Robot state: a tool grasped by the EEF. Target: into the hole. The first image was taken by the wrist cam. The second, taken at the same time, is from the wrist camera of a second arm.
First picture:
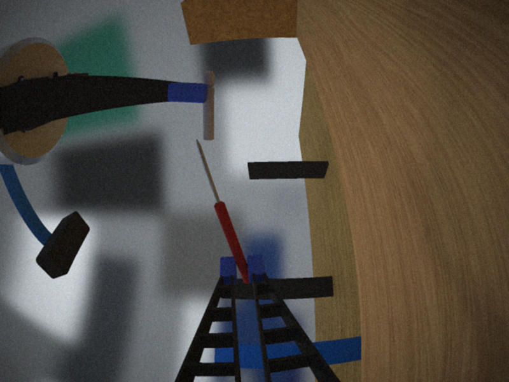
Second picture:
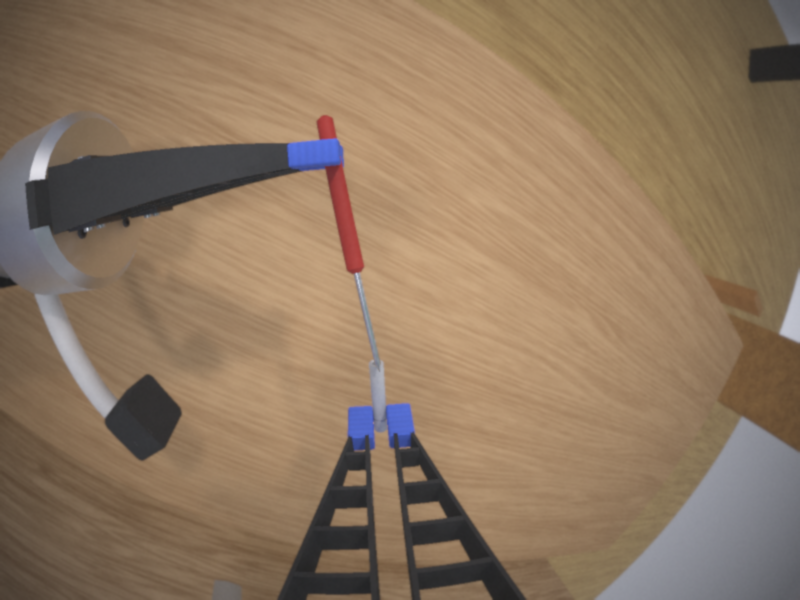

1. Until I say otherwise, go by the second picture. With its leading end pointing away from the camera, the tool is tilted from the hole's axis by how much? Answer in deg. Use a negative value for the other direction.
-18
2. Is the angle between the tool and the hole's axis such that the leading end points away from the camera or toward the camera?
Toward
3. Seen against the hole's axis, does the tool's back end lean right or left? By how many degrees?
Left, 10 degrees
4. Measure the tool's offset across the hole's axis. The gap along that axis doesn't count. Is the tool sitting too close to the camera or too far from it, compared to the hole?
Too close
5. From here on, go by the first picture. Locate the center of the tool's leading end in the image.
(196, 139)
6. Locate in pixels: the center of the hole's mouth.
(208, 139)
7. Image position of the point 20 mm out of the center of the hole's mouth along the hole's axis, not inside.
(209, 173)
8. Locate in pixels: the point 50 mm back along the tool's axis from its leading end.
(225, 220)
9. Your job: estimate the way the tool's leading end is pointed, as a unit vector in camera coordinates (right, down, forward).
[-0.27, -0.91, -0.32]
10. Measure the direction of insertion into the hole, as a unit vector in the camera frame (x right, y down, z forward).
[0.05, -0.88, -0.47]
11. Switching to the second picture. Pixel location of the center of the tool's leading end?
(379, 371)
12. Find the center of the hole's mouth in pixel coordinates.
(376, 363)
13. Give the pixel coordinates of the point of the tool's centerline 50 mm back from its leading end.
(349, 240)
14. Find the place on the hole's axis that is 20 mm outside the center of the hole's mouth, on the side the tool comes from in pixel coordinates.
(373, 316)
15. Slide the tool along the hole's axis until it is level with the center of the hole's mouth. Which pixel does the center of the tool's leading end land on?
(379, 372)
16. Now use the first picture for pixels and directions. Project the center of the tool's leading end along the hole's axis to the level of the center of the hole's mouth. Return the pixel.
(196, 138)
